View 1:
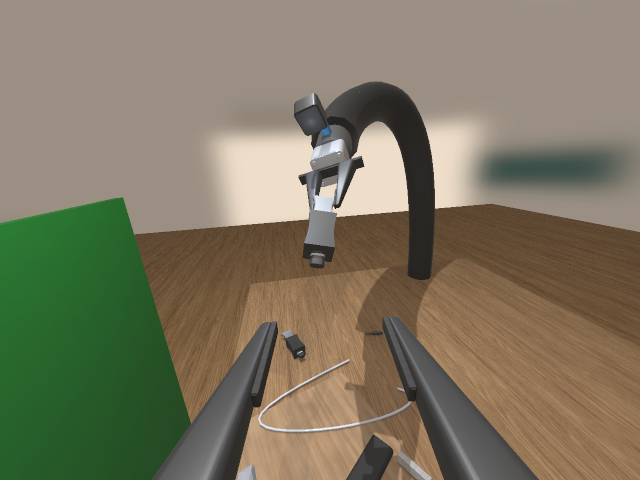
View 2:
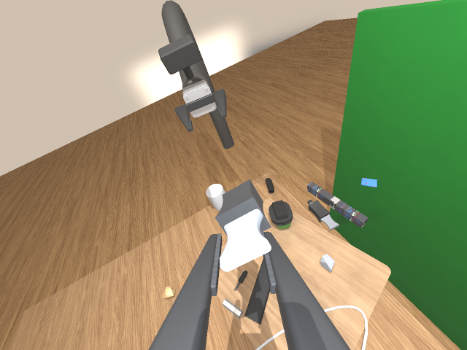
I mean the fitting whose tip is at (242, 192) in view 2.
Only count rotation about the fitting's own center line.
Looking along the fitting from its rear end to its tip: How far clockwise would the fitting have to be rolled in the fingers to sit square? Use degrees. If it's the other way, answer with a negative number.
28
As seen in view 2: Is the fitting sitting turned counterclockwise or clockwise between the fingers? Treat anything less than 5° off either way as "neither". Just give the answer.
Counterclockwise
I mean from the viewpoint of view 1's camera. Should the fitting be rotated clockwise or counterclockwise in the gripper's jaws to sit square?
Counterclockwise
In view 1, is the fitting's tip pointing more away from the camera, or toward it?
Toward
